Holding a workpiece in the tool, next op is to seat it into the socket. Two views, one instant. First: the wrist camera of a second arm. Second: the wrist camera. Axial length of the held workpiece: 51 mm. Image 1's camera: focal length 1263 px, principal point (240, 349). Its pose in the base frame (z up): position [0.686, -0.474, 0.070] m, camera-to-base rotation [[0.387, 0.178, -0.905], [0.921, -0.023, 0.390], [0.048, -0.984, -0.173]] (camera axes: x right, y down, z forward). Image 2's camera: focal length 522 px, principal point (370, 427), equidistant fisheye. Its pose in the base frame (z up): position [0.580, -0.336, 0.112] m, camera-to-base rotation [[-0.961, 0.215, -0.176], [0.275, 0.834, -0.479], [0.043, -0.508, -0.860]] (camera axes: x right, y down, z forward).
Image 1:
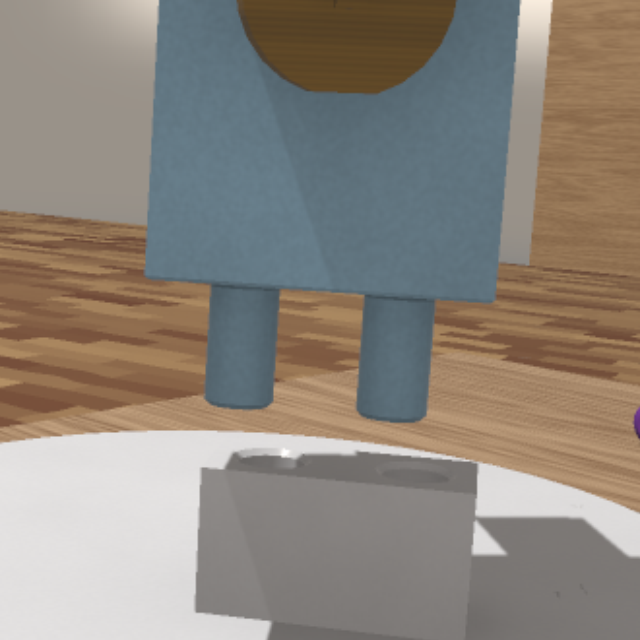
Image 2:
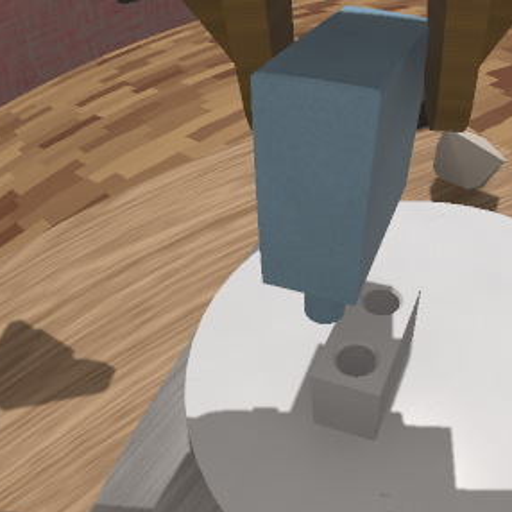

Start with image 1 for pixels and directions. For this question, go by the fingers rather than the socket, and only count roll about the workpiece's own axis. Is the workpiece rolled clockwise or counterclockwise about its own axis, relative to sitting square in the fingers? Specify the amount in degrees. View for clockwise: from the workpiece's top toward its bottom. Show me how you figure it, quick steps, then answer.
Across its bottom, its midline runs from (205, 401) to (424, 420)
Square in the fingers, that would run from (204, 406) to (420, 415)
So it's rolled about 15° clockwise
Answer: clockwise, 15°

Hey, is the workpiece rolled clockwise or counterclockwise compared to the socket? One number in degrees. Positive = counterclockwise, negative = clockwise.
3

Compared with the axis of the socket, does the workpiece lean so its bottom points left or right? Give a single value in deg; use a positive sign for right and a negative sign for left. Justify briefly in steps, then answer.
Bottom at (313, 411)
30 mm back along its center line: (332, 141)
If it were straight, that would be at (329, 140)
The difference has a component of 2.1 px right
At about 9.2 px/mm, that's 2.1 / 9.2 = 0.2 mm
Its top leans asin(0.2 / 30) = 0° that way
Answer: 0

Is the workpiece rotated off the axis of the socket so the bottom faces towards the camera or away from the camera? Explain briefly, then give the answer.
If it were straight, the workpiece would be seen about 77° from end-on
It's seen about 81° from end-on
Its top leans 81 - 77 = 4° away from the camera, so its bottom points towards the camera
Answer: towards

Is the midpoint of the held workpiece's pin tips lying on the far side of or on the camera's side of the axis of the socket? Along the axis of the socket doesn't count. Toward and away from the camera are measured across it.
camera's side

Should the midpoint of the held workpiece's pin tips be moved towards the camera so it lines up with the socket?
no
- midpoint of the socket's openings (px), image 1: (343, 464)
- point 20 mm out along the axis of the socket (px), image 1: (353, 298)
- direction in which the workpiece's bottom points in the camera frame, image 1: [-0.06, 0.99, 0.12]
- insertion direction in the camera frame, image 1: [-0.05, 0.98, 0.17]
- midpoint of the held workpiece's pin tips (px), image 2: (338, 281)
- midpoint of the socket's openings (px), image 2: (369, 327)
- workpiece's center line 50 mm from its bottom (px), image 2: (359, 41)
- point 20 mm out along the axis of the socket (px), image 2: (374, 254)
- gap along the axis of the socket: 8.0 mm
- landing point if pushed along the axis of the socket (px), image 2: (338, 308)
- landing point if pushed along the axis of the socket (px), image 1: (309, 479)
